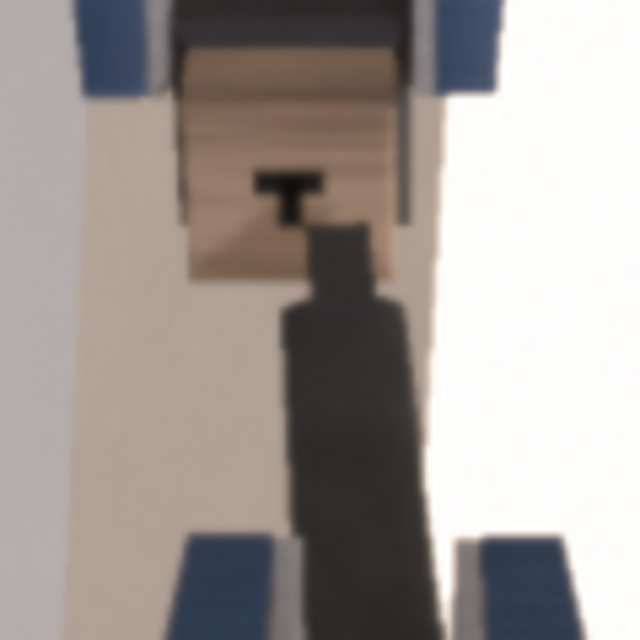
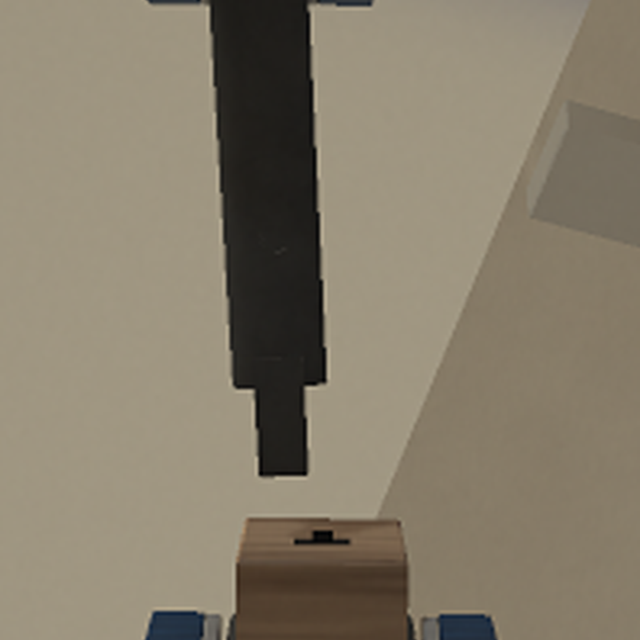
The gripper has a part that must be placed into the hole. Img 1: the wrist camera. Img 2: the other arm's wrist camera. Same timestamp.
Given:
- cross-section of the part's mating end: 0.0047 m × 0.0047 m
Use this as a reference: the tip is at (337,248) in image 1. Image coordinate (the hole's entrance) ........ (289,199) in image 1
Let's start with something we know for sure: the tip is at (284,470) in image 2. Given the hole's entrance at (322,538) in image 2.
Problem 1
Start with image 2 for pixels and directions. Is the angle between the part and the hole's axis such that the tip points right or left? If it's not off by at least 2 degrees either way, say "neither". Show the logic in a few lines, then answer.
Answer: Tip at (284,470)
30 mm back along its center line: (267,155)
If it were straight, that would be at (286,155)
The difference has a component of 18.6 px left
At about 10.84 px/mm, that's 18.6 / 10.84 = 1.7 mm
Its back end leans asin(1.7 / 30) = 3° that way, so its tip points right
Answer: Right
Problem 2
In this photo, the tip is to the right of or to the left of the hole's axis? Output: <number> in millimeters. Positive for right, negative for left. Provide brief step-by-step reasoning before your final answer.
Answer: Tip at (284,470), hole at (322,538)
Gap along the axis ≈ 6.6 mm
Pushed straight in, it lands at (284,537)
Its miss has a component of 38.1 px left
Scale that way ≈ 10.3 px/mm
Offset = 38.1 / 10.3 = 3.7 mm
Answer: -3.7
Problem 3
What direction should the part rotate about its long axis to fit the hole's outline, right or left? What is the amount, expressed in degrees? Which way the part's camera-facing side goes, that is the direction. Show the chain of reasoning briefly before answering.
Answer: Across its tip, its midline runs from (260,472) to (309,469)
Matched to the hole, that would run from (260,472) to (309,469)
So it's rolled about 0°
Answer: 0 degrees
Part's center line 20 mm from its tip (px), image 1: (351,408)
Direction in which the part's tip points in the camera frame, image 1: [-0.06, -0.54, 0.84]
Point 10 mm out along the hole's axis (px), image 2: (323,437)
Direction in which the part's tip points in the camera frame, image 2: [0.05, 0.98, 0.20]
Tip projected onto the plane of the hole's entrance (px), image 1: (338,200)
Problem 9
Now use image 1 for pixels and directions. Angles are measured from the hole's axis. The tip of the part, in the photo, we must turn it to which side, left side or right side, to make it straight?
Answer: right
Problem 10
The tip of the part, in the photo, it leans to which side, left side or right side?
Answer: left
